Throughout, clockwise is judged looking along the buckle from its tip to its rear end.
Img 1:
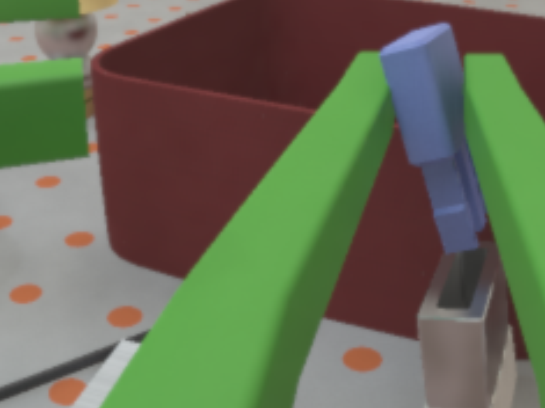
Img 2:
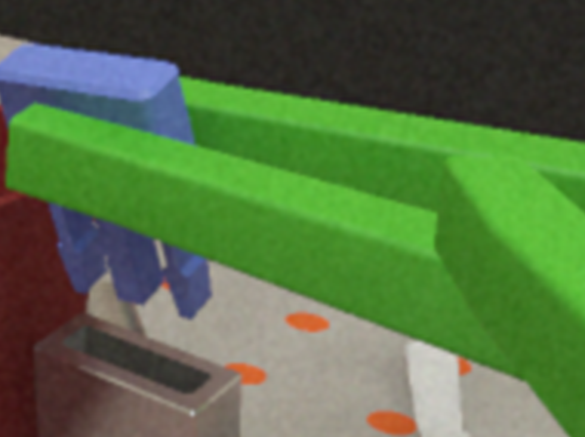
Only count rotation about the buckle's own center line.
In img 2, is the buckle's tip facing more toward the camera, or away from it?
Away
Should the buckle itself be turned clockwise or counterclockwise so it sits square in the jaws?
Clockwise
